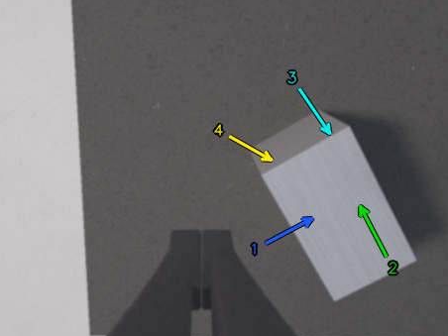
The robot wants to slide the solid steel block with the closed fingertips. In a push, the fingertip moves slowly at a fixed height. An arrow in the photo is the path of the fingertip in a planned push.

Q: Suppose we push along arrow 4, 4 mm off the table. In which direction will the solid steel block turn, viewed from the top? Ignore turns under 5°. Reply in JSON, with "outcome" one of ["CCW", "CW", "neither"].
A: {"outcome": "neither"}
